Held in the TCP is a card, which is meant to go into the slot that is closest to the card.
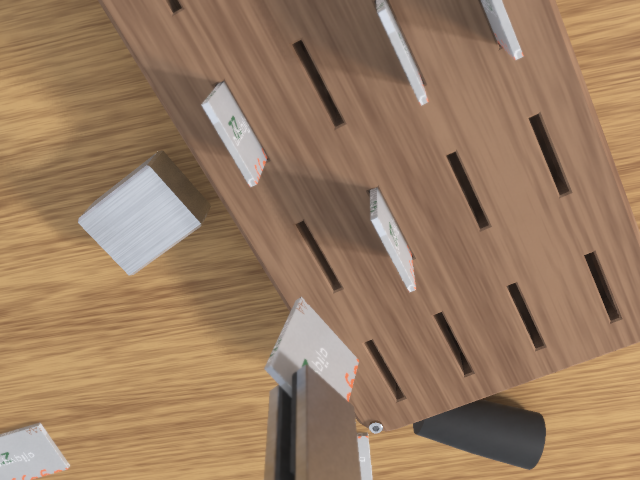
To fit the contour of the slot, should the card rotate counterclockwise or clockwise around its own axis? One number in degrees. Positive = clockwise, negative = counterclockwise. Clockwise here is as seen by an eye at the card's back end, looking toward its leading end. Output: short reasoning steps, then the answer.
Across its leading end, its midline runs from (298, 298) to (356, 361)
Matched to the slot, that would run from (307, 293) to (347, 365)
So it's rolled about 14° counterclockwise
Final answer: 14
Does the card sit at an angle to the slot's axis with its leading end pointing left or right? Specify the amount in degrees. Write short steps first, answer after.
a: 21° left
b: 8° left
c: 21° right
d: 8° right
Leading end at (327, 330)
10 mm back along its center line: (320, 350)
If it were straight, that would be at (326, 351)
The difference has a component of 5.4 px left
At about 3.92 px/mm, that's 5.4 / 3.92 = 1.4 mm
Its back end leans asin(1.4 / 10) = 8° that way, so its leading end points right
Final answer: d
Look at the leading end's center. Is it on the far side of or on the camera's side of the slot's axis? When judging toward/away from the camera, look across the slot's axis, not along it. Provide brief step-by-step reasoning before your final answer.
Leading end at (327, 330), slot at (318, 257)
Gap along the axis ≈ 26.1 mm
Pushed straight in, it lands at (332, 282)
Its miss has a component of 24.0 px away from the camera
Scale that way ≈ 2.95 px/mm
Offset = 24.0 / 2.95 = 8.1 mm
Final answer: Far side
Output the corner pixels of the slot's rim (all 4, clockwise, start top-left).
(295, 225), (303, 221), (341, 288), (333, 291)
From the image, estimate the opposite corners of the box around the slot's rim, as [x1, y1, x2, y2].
[295, 221, 341, 291]
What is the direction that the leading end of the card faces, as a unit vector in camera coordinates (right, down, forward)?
[0.20, -0.41, 0.89]
